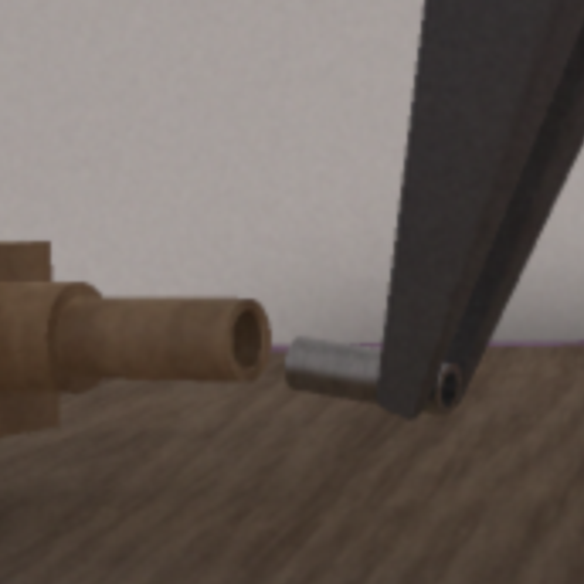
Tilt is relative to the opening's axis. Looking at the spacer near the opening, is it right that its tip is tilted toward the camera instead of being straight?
Yes
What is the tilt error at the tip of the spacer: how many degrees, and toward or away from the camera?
4° toward the camera
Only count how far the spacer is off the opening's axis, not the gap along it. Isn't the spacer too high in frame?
No
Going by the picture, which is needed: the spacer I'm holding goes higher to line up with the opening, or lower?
higher
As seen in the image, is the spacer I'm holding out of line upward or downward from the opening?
downward
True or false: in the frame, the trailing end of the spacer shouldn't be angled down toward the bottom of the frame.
True
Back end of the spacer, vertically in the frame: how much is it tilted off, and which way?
8°, down
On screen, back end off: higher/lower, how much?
Lower, 8°
